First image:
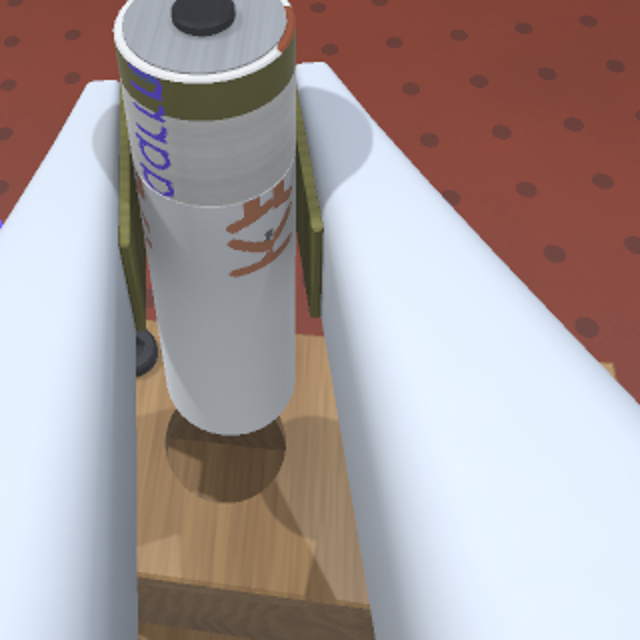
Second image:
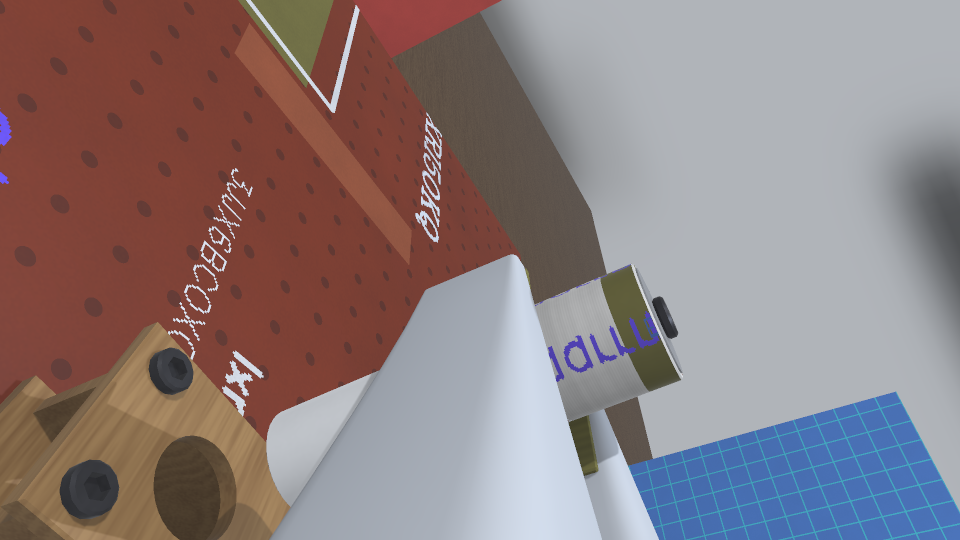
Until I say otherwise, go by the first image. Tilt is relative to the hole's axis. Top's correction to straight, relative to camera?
4° toward the camera.

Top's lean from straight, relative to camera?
4° away from the camera.

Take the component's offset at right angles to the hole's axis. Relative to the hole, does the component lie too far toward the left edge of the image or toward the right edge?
It lies too far toward the right edge.
